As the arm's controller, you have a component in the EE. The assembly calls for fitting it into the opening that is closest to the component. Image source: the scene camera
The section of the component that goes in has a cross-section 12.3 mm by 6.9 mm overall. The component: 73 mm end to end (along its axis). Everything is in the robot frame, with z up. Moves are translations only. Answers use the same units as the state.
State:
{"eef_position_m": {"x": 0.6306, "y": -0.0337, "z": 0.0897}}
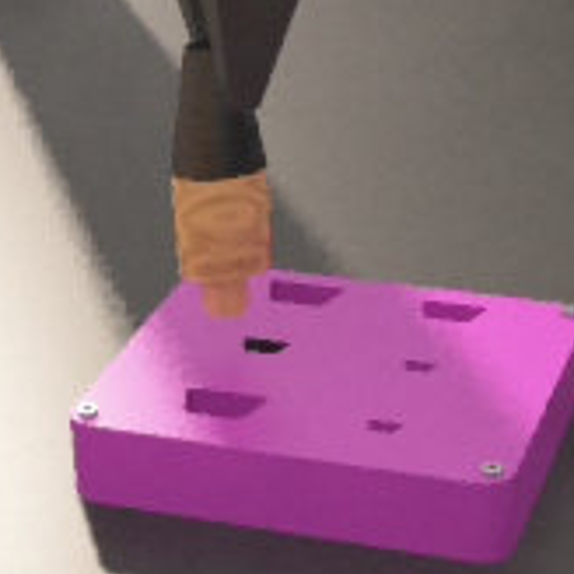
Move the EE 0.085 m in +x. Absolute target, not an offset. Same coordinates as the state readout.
{"x": 0.7156, "y": -0.0337, "z": 0.0897}
